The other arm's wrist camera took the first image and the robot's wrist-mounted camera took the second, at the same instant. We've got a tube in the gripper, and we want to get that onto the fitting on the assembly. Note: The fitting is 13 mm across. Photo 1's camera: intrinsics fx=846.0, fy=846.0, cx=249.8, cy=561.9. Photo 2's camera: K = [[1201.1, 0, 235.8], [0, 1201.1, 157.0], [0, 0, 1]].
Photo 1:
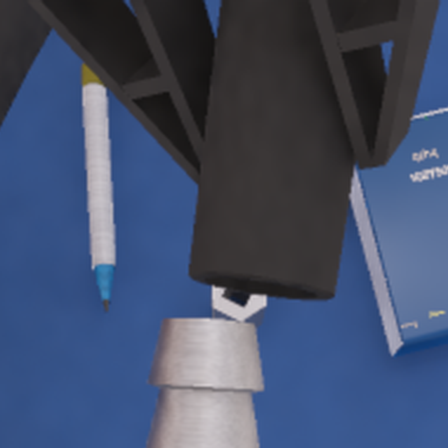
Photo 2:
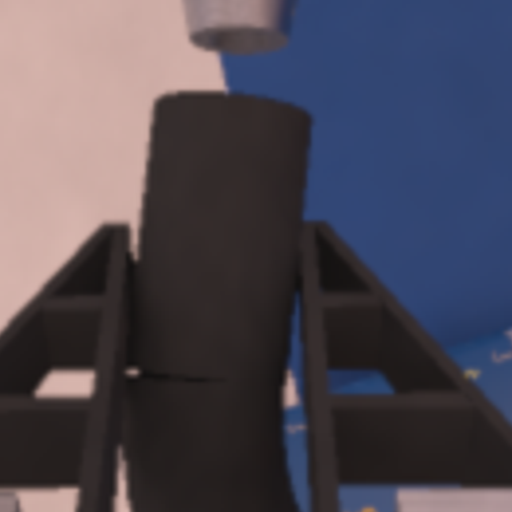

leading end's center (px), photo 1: (261, 288)
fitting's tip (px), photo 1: (208, 322)
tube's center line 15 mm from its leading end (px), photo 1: (279, 151)
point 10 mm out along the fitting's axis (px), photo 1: (213, 226)
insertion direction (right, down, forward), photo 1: [-0.06, 0.98, 0.19]
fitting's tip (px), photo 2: (238, 40)
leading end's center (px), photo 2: (233, 108)
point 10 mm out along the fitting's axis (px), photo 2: (236, 136)
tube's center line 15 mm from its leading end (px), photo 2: (218, 246)
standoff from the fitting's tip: 0.48 cm
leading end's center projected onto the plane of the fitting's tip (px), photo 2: (234, 65)
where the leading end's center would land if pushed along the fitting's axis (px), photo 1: (258, 330)
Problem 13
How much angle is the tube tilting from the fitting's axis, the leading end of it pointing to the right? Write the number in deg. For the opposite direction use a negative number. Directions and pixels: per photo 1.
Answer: -5
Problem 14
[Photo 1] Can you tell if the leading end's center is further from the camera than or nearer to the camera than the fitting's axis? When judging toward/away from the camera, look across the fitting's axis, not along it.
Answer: further
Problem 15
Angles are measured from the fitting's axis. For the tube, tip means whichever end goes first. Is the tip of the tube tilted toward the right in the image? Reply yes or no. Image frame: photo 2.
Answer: yes
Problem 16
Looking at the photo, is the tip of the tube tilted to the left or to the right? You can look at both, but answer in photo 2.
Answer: To the right.
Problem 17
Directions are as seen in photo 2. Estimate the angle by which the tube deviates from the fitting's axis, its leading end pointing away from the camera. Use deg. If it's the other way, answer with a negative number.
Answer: -2
